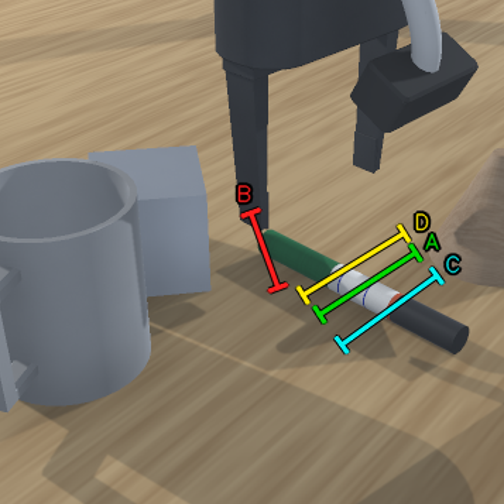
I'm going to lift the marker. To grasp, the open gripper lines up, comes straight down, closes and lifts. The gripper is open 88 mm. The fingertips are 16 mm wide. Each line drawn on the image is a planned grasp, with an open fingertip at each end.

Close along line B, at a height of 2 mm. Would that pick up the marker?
No.
